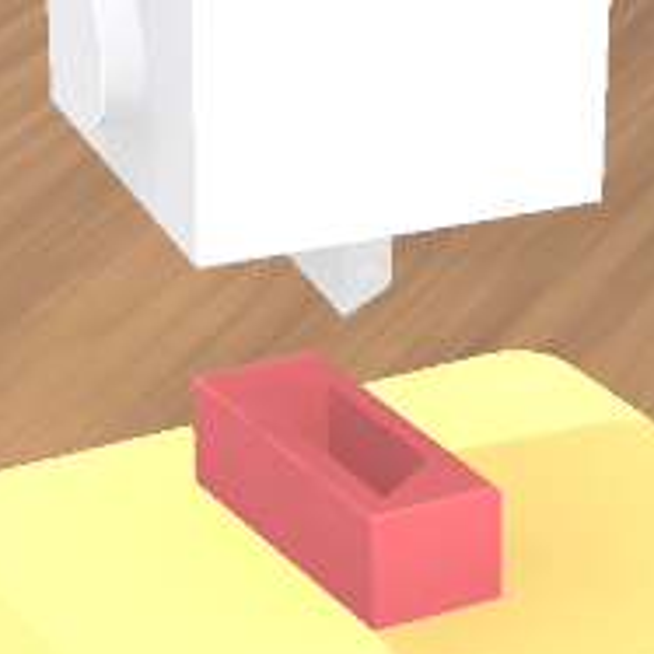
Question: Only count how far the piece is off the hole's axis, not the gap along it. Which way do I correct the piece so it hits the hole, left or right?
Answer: right

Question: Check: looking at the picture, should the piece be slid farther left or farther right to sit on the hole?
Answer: Farther right

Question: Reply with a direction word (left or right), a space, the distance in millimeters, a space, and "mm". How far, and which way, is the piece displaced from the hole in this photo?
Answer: left 1.4 mm

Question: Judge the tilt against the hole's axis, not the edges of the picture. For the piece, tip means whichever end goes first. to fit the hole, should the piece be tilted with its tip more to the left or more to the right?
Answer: right

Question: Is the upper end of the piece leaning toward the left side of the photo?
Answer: No

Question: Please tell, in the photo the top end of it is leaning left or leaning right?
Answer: right

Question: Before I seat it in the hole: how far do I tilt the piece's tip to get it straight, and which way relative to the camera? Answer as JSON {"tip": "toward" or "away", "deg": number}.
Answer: {"tip": "toward", "deg": 3}

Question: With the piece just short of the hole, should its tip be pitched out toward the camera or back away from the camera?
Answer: Out toward the camera

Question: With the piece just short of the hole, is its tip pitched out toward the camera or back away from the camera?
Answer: Back away from the camera

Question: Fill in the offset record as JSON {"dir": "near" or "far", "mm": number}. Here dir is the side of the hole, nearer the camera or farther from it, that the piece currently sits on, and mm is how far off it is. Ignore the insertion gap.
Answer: {"dir": "far", "mm": 2.0}

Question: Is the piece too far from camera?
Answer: Yes

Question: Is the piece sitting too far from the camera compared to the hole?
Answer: Yes

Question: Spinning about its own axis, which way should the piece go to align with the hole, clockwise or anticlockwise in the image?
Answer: It should go anticlockwise.

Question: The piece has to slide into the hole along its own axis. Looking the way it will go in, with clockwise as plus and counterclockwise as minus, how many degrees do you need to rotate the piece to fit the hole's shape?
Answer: -6°

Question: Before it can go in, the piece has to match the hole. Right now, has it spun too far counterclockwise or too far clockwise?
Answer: clockwise
